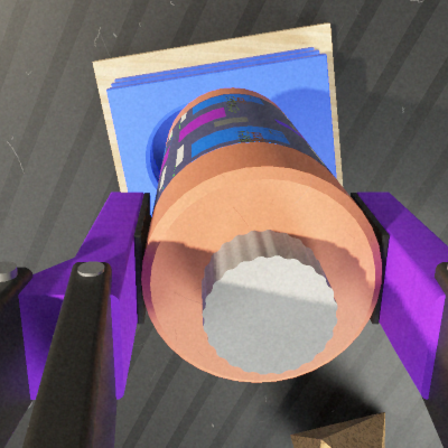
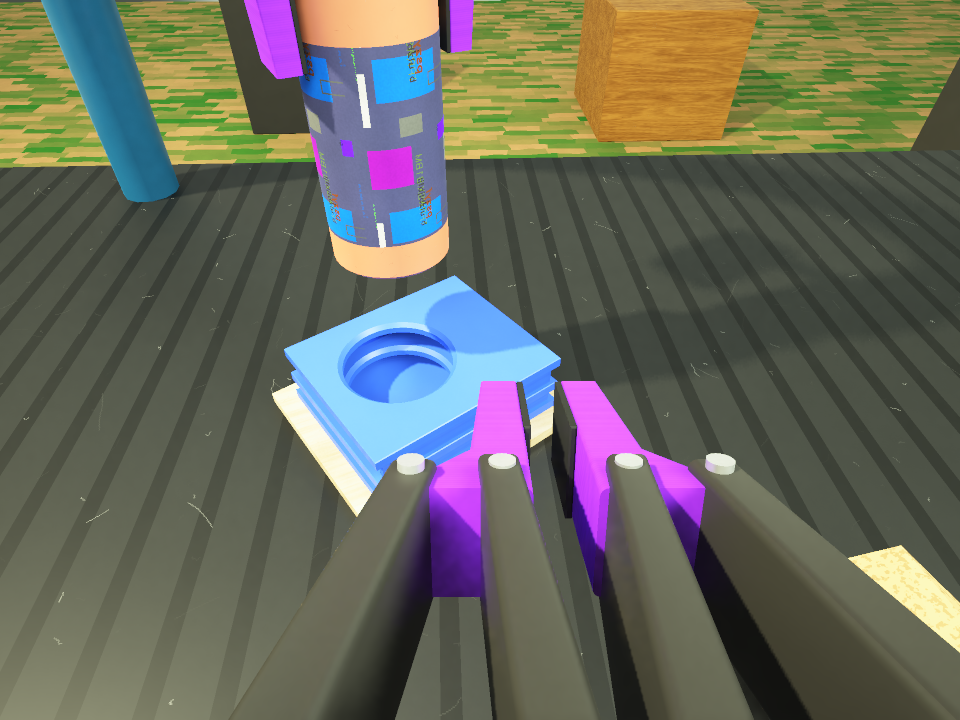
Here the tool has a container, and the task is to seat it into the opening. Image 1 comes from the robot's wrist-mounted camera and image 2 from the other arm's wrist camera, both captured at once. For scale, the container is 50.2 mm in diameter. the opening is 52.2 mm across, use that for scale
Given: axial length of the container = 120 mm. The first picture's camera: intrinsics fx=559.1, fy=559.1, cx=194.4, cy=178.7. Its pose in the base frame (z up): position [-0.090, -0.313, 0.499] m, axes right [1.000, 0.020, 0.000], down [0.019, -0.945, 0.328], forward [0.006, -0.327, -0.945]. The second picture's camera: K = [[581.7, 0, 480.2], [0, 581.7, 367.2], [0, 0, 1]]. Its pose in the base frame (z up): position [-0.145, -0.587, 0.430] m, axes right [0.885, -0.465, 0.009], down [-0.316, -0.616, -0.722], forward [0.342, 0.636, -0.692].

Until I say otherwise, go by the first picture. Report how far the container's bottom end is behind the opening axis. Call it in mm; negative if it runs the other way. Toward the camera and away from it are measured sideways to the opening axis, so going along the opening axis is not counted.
-16.3

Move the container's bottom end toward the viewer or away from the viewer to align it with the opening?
away
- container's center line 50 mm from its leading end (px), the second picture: (378, 135)
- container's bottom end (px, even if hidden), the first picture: (230, 151)
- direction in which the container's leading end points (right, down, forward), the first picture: [0.00, -0.30, 0.95]

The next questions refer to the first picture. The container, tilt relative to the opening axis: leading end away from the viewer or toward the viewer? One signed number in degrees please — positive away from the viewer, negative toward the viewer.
+1
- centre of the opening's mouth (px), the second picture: (397, 359)
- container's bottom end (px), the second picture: (392, 249)
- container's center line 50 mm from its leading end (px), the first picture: (240, 193)
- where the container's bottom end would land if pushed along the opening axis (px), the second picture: (401, 332)
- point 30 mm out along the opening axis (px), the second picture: (391, 309)
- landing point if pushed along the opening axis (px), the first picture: (224, 122)
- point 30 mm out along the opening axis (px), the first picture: (204, 179)

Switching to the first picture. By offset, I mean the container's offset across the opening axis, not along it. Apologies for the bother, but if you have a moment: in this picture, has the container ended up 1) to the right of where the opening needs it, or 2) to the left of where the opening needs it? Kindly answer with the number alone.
1

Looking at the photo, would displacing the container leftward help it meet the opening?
Yes
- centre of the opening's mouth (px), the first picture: (203, 158)
